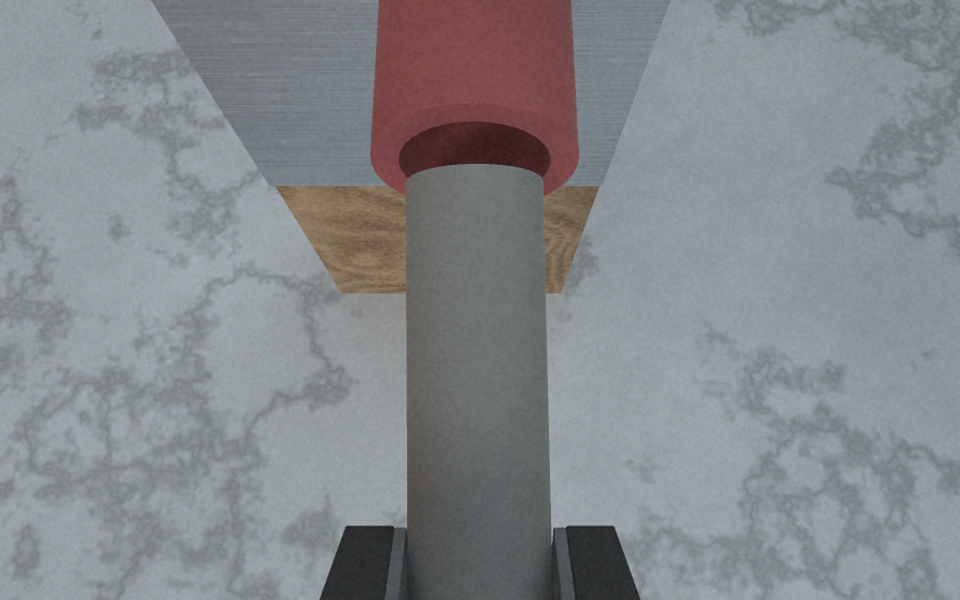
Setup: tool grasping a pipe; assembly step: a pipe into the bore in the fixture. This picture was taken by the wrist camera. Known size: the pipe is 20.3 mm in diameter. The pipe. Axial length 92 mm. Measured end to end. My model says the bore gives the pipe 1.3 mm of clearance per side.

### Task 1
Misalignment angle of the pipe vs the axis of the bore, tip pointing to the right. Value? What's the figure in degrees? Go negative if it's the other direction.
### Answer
-1
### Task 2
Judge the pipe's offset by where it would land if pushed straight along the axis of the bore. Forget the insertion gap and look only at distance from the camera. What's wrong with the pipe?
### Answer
Too close to the camera.
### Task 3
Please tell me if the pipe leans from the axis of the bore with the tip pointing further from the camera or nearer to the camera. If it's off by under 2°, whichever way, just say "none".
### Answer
Nearer
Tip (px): [474, 184]
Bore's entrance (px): [474, 163]
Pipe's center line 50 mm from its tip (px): [479, 531]
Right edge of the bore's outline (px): [550, 164]
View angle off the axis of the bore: 61°
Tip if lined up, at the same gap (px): [474, 187]
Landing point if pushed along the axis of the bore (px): [474, 160]
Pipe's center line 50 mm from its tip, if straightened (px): [473, 543]
